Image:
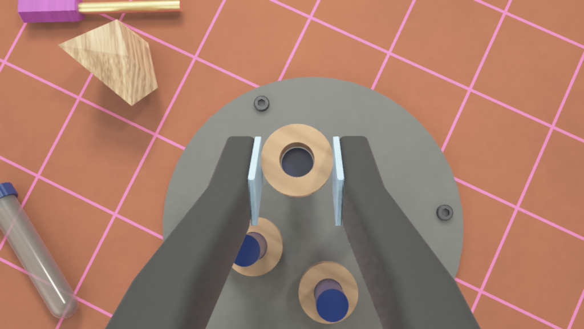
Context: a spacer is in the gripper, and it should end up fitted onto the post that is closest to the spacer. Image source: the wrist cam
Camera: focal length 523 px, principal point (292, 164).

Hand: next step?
It's lined up and straight, so slide it straight on.
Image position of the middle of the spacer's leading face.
(297, 163)
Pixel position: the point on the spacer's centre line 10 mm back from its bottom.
(296, 159)
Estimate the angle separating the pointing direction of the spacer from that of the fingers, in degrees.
37
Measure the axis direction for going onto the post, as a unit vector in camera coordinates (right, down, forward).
[0.02, 0.11, 0.99]
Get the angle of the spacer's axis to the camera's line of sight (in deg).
6
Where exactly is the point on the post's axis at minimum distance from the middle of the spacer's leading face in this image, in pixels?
(297, 162)
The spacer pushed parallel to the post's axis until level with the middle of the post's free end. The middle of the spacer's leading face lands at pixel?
(297, 163)
